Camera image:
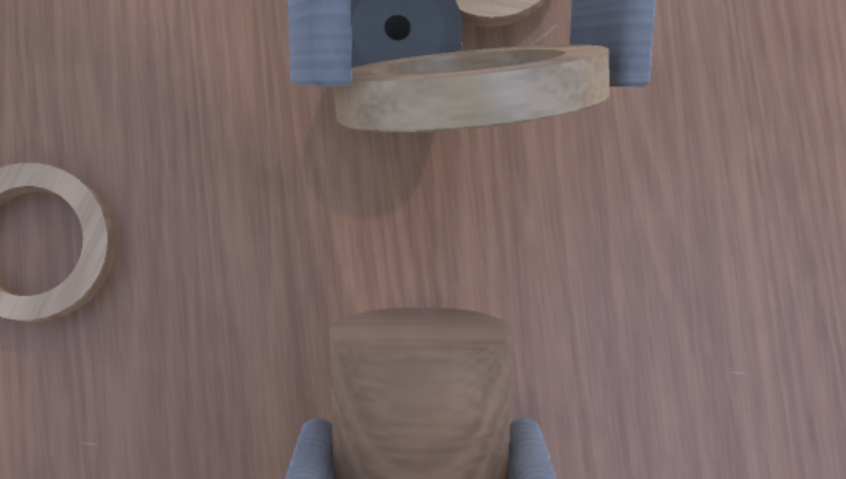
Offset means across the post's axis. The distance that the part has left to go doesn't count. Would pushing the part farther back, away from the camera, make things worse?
Yes
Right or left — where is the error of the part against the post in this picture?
Right
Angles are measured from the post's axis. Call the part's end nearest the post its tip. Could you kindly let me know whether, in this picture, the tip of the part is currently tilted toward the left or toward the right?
The tip is tilted toward the right.
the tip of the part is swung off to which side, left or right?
right
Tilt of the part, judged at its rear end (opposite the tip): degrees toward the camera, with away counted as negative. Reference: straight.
7°
